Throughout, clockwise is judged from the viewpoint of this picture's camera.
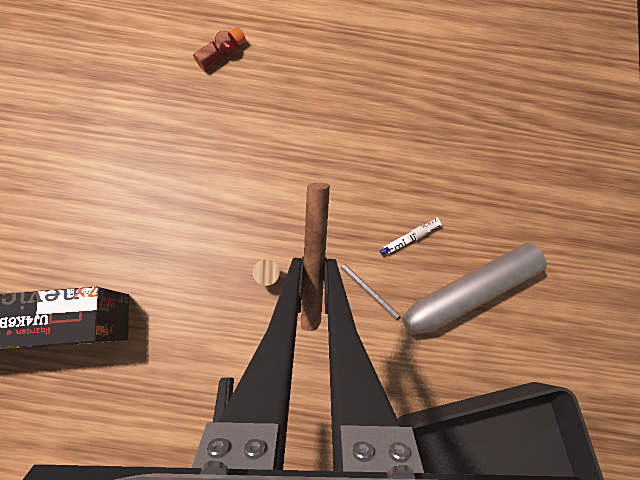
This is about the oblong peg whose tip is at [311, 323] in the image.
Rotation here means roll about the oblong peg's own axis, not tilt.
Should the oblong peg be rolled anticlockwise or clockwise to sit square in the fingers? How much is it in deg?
anticlockwise, 16°
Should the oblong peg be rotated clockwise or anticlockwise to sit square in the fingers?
anticlockwise
